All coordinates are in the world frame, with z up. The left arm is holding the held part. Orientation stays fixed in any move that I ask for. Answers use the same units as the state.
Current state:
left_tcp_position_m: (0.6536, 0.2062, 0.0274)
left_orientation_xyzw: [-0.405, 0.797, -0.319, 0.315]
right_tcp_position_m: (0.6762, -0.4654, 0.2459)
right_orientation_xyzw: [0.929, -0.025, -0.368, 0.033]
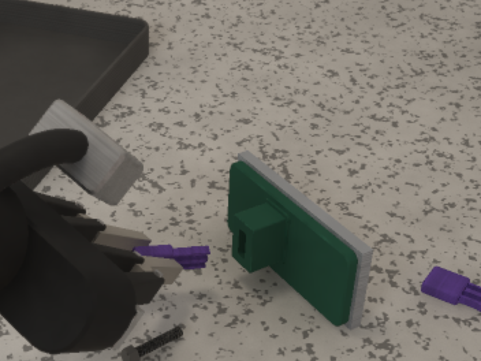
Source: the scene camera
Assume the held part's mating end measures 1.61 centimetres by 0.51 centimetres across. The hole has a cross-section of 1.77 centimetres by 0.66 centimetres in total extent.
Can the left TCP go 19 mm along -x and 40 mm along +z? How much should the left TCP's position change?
(-0.0190, 0.0000, 0.0400)

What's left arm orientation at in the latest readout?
[-0.405, 0.797, -0.319, 0.315]
